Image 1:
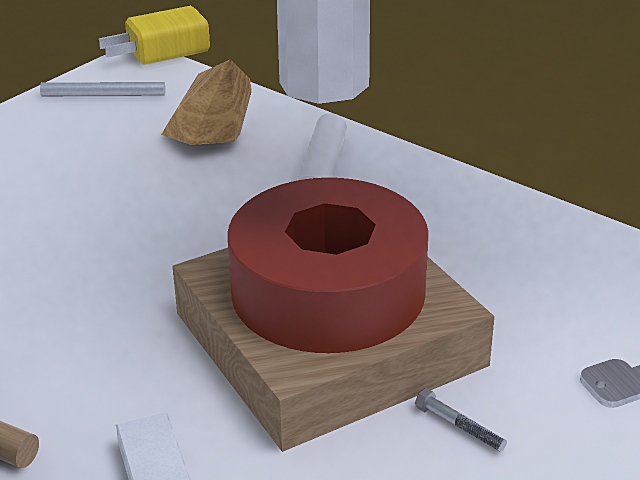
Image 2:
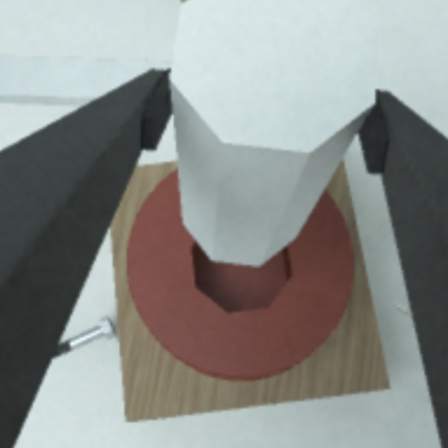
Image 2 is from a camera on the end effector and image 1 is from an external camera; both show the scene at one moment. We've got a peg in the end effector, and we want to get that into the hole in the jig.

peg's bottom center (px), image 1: x=324, y=84
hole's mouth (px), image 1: x=330, y=228
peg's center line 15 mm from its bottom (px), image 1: x=323, y=44
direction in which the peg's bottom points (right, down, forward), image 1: [0.01, 0.85, 0.53]
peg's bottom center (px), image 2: x=241, y=207
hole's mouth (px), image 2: x=241, y=261
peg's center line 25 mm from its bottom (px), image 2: x=247, y=181
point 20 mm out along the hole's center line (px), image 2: x=241, y=249
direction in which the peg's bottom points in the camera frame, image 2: [0.01, 0.35, 0.93]
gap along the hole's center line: 62.3 mm
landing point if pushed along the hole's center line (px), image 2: x=240, y=254
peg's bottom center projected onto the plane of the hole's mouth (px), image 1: x=325, y=229

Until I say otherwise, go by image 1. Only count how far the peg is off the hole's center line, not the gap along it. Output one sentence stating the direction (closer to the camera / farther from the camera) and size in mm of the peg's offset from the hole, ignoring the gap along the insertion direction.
The peg is 1.1 mm closer to the camera.

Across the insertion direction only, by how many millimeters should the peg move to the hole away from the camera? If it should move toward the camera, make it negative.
+1.1 mm

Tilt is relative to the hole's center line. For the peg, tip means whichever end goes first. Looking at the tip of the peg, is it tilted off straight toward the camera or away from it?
Toward

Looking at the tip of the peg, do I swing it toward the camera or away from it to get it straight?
Away
